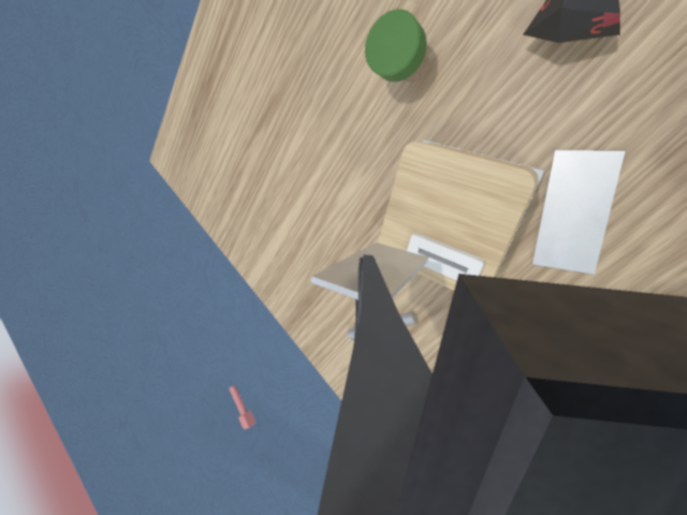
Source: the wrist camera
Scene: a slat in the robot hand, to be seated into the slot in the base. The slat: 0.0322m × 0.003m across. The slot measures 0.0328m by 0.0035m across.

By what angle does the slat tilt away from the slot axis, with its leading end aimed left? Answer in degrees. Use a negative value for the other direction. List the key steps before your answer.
Leading end at (401, 251)
50 mm back along its center line: (365, 277)
If it were straight, that would be at (356, 278)
The difference has a component of 9.1 px right
At about 1.97 px/mm, that's 9.1 / 1.97 = 4.6 mm
Its rear end leans asin(4.6 / 50) = 5° that way, so its leading end points left
So: 5
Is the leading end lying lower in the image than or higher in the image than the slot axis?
higher
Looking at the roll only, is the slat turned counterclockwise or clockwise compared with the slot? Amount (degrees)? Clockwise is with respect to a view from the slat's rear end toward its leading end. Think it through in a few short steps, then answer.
Across its leading end, its midline runs from (375, 244) to (428, 259)
Matched to the slot, that would run from (376, 241) to (427, 262)
So it's rolled about 6° counterclockwise
So: counterclockwise, 6 degrees
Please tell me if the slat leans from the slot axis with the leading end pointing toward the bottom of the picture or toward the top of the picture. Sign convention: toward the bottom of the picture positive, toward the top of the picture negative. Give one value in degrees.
2
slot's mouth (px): (441, 260)
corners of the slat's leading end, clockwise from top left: (376, 242), (429, 256), (427, 261), (375, 246)
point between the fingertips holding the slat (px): (365, 274)
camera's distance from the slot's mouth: 21.4 cm
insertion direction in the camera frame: [0.54, -0.25, 0.80]
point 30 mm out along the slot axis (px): (425, 274)
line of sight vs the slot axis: 23 degrees
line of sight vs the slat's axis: 23 degrees
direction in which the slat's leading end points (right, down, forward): [0.46, -0.24, 0.85]
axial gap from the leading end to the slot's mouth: 26.7 mm
